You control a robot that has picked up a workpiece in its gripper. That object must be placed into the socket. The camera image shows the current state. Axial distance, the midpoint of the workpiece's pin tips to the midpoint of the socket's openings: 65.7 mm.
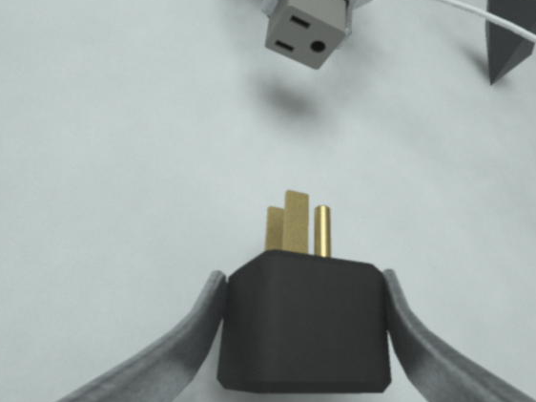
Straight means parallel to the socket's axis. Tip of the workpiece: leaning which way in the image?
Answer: Left

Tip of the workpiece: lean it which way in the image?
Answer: Right

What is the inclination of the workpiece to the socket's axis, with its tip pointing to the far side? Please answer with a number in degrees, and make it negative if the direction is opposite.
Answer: -4

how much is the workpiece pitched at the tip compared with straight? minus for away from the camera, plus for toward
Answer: +4°

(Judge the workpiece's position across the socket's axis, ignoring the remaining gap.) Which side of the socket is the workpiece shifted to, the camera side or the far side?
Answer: The far side, 2.4 mm.
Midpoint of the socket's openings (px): (304, 40)
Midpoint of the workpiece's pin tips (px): (304, 203)
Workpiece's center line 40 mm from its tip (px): (300, 367)
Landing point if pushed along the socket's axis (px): (313, 46)
